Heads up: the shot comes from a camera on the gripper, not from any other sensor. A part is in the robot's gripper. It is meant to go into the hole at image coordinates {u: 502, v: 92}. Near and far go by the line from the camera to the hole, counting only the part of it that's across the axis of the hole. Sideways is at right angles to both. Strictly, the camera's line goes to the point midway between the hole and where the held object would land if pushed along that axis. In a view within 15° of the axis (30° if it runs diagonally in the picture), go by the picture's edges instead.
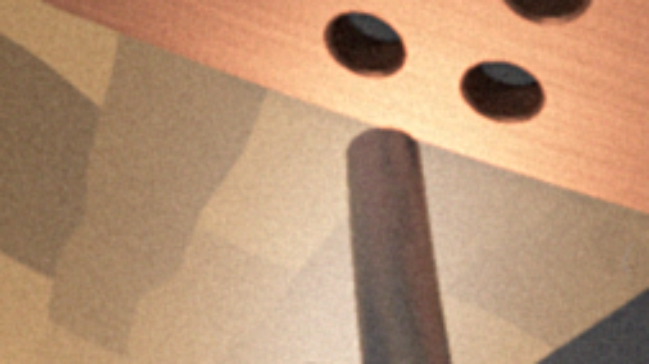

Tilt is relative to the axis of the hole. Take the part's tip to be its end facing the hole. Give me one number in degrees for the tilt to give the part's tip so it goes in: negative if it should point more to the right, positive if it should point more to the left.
-18°
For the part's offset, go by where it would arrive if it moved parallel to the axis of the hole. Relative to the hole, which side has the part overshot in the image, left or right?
Left
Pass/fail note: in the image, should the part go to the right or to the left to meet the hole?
To the right
